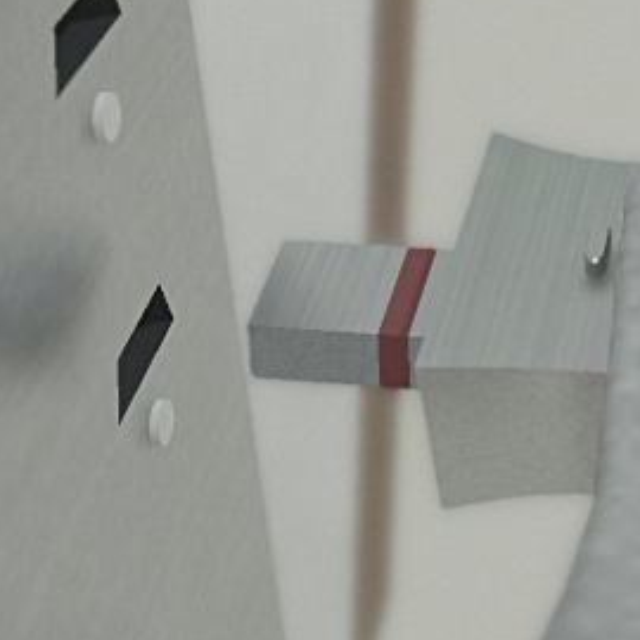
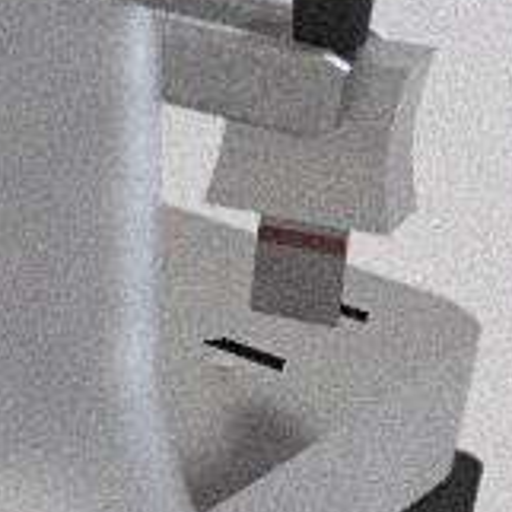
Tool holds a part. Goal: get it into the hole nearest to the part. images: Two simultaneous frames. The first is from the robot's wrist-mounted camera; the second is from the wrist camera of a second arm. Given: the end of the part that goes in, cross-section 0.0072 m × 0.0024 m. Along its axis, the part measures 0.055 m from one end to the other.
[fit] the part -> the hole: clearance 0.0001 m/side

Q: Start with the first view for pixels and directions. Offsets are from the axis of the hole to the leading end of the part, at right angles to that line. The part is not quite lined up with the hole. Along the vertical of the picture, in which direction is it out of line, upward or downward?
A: Upward
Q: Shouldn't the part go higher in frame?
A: No
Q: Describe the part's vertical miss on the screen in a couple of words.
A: Too far up
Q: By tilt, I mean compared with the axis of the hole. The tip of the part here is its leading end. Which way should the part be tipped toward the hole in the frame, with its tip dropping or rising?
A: dropping
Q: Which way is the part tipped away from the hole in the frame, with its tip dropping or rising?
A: rising
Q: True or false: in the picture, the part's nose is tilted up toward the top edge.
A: True
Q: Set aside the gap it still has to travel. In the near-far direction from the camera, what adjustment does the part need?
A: Move it nearer the camera.
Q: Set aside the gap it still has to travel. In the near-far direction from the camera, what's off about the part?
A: It's too far from the camera.
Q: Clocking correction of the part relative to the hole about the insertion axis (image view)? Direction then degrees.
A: CW 10.0 deg
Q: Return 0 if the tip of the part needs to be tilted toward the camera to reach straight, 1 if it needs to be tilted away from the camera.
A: 0
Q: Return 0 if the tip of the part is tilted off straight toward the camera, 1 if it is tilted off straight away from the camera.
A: 1
